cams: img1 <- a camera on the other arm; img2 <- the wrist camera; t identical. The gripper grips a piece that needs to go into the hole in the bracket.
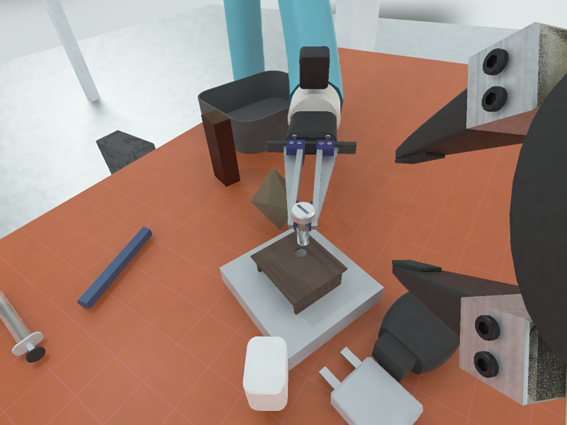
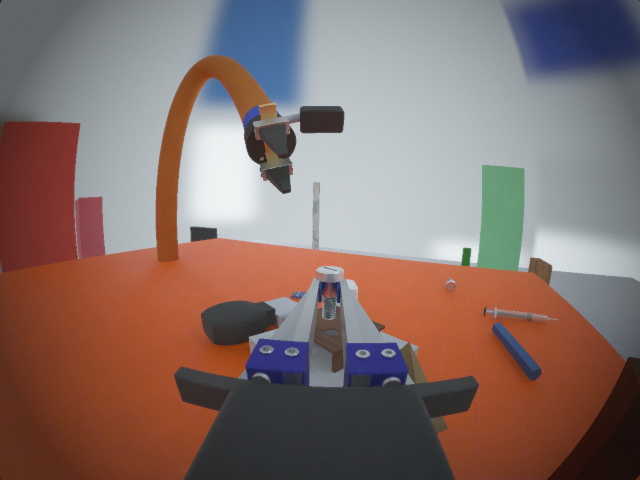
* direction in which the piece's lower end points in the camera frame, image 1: [0.04, 0.74, 0.67]
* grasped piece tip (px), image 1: (303, 241)
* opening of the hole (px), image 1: (300, 251)
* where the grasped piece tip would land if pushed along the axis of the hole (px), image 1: (303, 251)
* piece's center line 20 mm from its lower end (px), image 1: (303, 224)
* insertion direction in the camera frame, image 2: [-0.02, 0.99, 0.14]
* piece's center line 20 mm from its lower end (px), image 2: (329, 291)
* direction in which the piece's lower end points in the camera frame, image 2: [-0.01, 0.99, 0.13]
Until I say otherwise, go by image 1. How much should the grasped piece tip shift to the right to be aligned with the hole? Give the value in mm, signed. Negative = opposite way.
-2
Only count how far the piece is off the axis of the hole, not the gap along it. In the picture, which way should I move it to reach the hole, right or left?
left
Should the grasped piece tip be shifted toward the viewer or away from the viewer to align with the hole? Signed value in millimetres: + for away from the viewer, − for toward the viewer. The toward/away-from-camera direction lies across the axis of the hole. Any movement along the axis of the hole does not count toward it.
0
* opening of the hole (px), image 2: (331, 330)
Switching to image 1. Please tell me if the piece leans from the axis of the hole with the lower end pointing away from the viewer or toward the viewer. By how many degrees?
0°
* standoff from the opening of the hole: 11 mm
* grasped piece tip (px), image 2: (328, 317)
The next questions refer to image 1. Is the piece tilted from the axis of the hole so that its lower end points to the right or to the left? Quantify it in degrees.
0°
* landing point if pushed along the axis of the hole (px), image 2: (328, 330)
